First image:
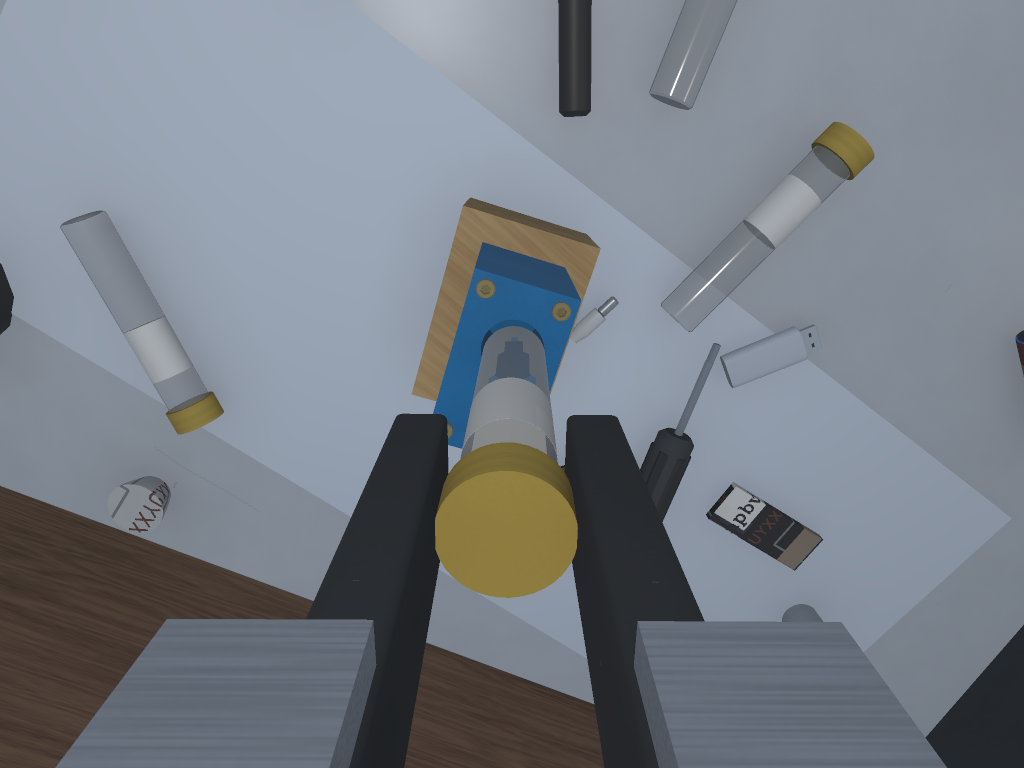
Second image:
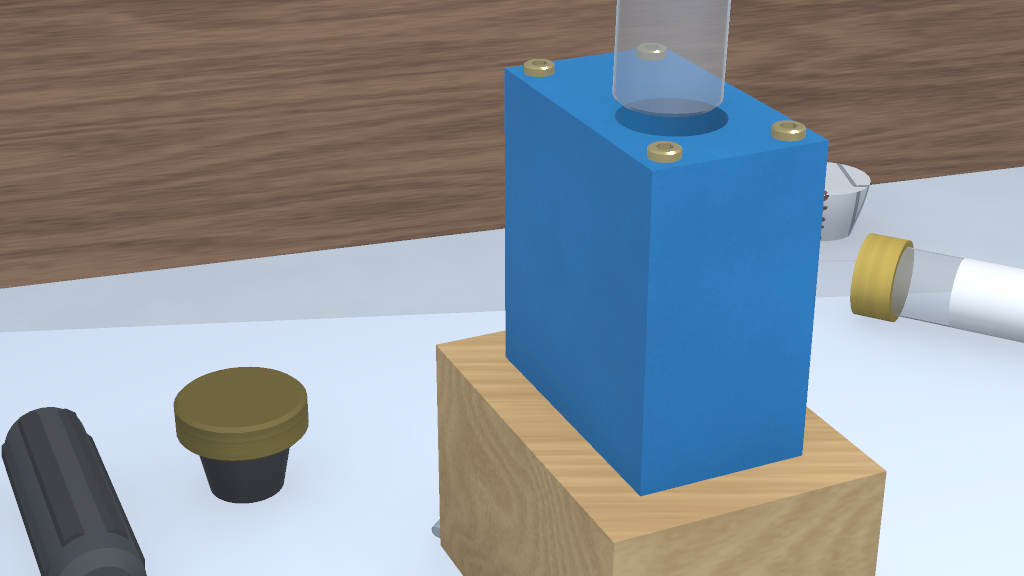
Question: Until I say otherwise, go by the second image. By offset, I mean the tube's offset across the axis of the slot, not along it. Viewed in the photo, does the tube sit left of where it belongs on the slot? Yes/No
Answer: Yes
